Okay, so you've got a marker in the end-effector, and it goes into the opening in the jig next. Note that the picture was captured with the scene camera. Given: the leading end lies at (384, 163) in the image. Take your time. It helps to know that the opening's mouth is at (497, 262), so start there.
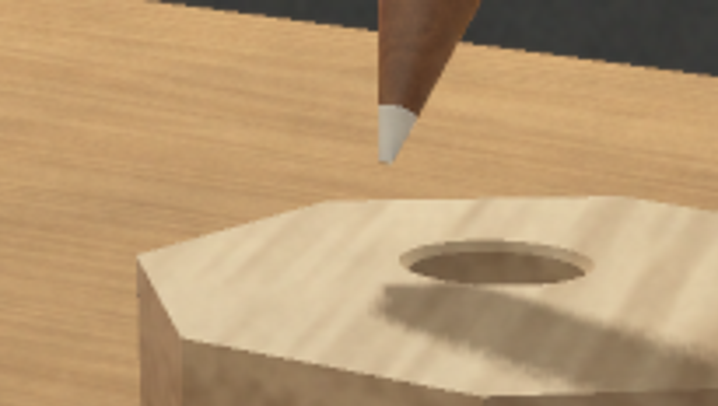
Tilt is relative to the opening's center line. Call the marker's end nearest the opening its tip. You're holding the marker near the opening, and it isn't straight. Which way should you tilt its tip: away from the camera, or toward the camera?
away
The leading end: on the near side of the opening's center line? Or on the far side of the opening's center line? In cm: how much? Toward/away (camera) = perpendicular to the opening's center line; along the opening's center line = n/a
near side, 0.14 cm
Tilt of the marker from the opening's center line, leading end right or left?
left
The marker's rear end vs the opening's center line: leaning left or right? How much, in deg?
right, 13°
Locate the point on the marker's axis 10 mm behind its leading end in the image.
(405, 81)
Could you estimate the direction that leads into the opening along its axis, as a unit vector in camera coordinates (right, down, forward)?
[-0.05, 0.92, 0.38]
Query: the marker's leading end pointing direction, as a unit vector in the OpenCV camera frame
[-0.21, 0.96, -0.17]
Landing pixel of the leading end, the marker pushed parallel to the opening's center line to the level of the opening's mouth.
(384, 262)
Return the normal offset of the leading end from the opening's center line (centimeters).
1.28 cm
